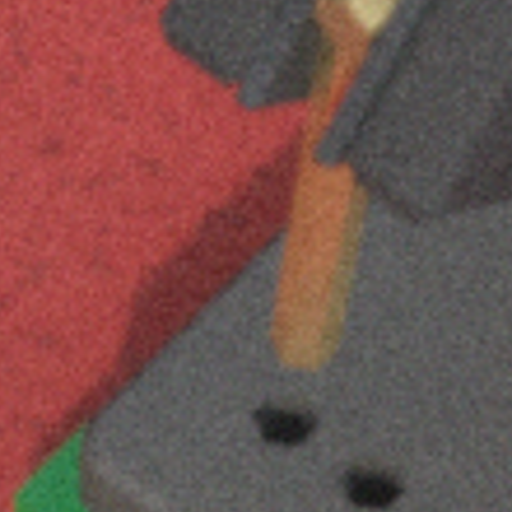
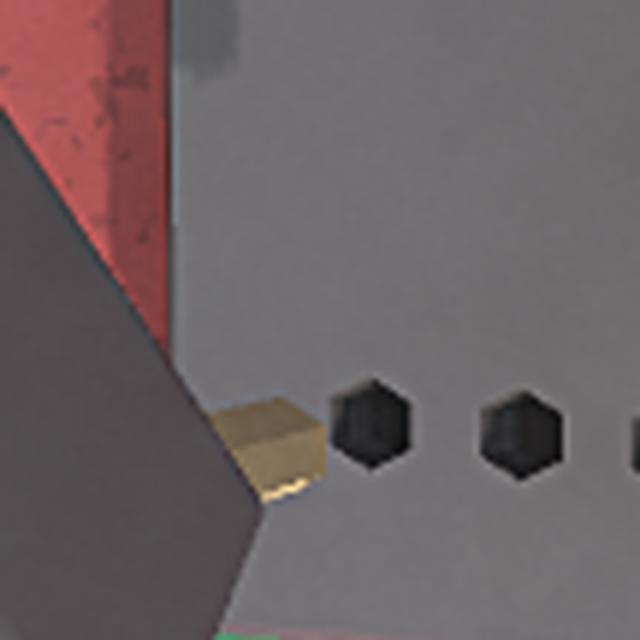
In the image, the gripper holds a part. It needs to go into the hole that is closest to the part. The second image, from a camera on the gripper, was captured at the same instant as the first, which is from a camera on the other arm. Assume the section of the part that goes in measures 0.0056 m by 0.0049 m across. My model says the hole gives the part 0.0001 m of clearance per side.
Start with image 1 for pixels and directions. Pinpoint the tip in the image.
(303, 344)

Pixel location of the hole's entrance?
(286, 419)

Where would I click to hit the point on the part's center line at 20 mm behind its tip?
(327, 218)

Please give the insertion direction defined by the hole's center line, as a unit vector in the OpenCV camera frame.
[-0.03, 0.49, 0.87]

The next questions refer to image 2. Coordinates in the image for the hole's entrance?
(369, 423)

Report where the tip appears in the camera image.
(283, 445)

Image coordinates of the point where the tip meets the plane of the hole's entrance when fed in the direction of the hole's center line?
(381, 430)

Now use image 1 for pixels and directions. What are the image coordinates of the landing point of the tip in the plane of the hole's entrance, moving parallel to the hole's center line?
(289, 427)

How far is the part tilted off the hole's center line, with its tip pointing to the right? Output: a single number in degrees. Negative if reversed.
0
